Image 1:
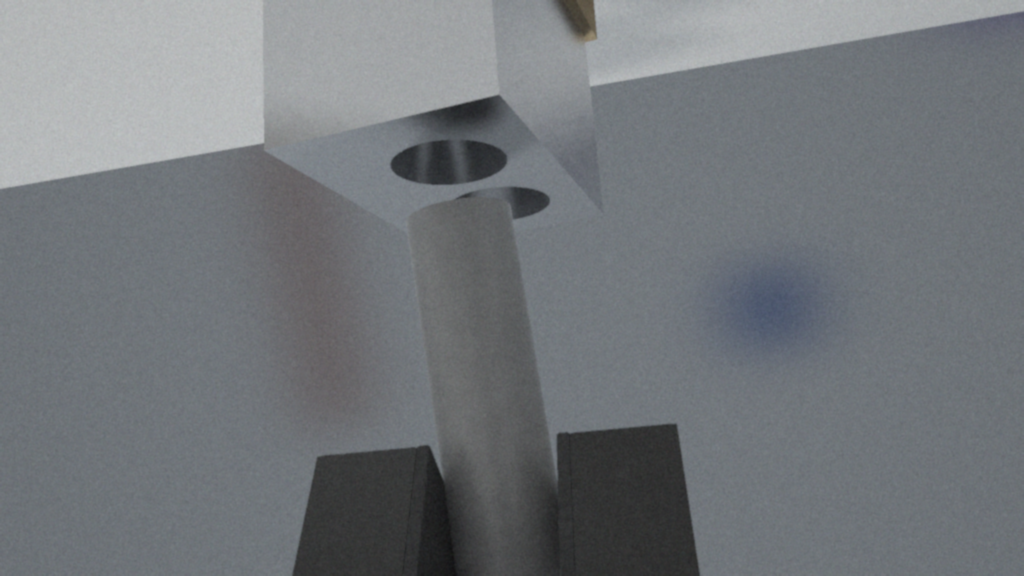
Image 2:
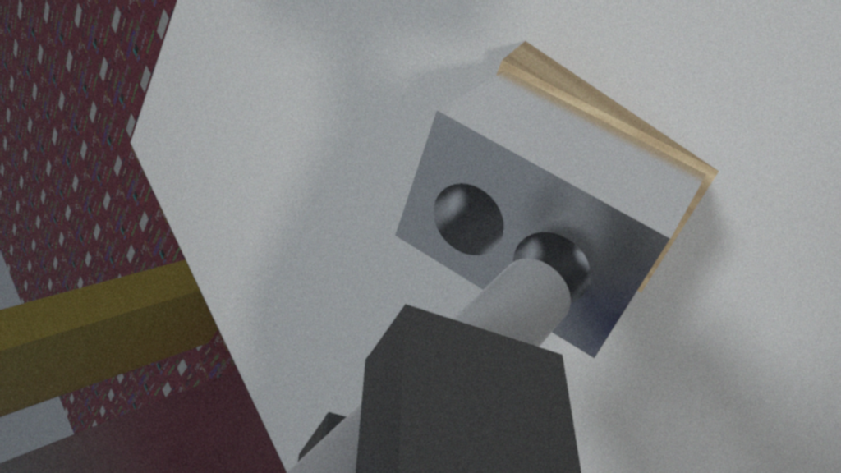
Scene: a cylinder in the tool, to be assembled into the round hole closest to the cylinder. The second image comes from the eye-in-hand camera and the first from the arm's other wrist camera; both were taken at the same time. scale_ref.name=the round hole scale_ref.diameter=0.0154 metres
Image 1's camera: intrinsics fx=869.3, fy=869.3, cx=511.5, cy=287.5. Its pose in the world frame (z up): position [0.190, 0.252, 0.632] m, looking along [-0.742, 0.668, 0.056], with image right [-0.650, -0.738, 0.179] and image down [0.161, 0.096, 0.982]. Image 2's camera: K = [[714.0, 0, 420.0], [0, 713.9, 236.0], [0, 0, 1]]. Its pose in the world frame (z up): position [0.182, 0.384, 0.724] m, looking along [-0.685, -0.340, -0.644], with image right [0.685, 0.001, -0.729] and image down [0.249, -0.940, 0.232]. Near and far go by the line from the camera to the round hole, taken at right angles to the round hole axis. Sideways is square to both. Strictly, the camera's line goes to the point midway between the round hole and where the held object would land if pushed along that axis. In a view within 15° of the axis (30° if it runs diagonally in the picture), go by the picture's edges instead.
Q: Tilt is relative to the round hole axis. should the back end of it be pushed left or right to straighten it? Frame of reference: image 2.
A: right
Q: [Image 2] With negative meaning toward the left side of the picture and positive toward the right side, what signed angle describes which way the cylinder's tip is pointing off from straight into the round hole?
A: +3.4°
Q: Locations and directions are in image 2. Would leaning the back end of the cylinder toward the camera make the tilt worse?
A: No
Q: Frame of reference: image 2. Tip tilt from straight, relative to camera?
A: 4.3° toward the camera.
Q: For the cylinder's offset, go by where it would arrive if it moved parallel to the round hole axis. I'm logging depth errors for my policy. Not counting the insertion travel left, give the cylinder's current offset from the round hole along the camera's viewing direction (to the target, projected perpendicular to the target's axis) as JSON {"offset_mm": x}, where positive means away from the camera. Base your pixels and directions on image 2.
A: {"offset_mm": 0.9}
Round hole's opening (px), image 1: (449, 163)
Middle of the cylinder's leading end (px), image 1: (458, 215)
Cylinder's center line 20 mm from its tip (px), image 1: (482, 368)
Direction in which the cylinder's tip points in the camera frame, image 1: [-0.16, -0.97, 0.20]
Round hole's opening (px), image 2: (550, 269)
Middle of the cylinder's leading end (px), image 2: (535, 291)
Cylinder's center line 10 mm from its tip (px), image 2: (509, 319)
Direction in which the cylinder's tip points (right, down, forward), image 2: [0.57, -0.42, 0.70]
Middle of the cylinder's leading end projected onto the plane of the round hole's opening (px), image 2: (550, 273)
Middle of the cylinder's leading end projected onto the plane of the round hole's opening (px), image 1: (454, 161)
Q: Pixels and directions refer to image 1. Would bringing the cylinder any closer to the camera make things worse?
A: Yes
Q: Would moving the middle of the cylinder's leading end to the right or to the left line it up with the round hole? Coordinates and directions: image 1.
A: Left
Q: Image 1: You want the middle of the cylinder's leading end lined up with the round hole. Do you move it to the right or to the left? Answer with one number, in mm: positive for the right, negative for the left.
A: -0.8
